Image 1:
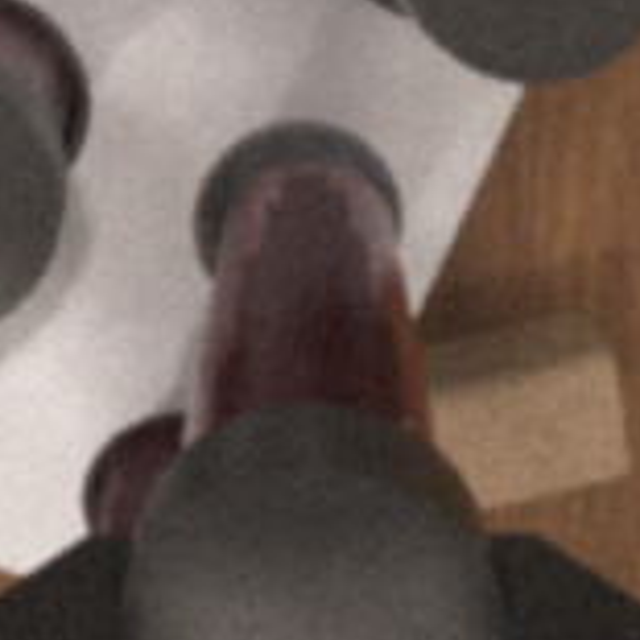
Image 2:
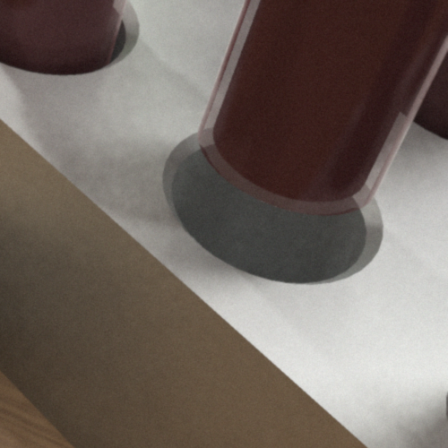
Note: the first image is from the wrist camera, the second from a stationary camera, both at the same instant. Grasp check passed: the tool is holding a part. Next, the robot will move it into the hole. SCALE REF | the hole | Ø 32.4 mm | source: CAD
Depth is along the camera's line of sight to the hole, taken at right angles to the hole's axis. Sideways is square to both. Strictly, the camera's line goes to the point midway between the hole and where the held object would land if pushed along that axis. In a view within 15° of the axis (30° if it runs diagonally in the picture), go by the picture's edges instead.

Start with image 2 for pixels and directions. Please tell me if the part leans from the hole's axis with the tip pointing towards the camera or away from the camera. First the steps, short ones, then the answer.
If it were straight, the part would be seen about 52° from end-on
It's seen about 58° from end-on
Its back end leans 58 - 52 = 6° away from the camera, so its tip points towards the camera
Final answer: Towards

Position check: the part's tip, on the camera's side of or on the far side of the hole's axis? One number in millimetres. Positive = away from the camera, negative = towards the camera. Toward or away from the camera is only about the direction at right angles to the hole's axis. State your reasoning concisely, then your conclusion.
Image 2: tip at (285, 160), hole at (272, 199)
Image 1: tip at (309, 243), hole at (299, 225)
Let g be the gap along the axis, d the offset away from image 2's camera, and s the offset to the right in image 2
s ≈ -0.7 mm
In image 2 it looks 6.3 mm out along the axis: 0.77 g + 0.64 d = 6.3
In image 1 it looks 0.5 mm across the axis (right is positive): -0.95 d + 0.3 s = 0.5
Solving: g = 8.8 mm, d = -0.7 mm
Final answer: -0.7
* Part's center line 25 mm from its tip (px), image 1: (309, 296)
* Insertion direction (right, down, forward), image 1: [-0.12, -0.38, 0.92]
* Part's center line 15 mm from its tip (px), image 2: (320, 79)
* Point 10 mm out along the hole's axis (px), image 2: (293, 153)
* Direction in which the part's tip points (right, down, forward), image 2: [-0.18, 0.74, 0.64]
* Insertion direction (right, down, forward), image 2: [-0.15, 0.67, 0.72]
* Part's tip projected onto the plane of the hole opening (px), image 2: (267, 200)
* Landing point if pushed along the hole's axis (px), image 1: (303, 228)

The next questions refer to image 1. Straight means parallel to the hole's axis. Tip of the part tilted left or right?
Right

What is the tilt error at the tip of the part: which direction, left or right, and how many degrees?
Right, 6°
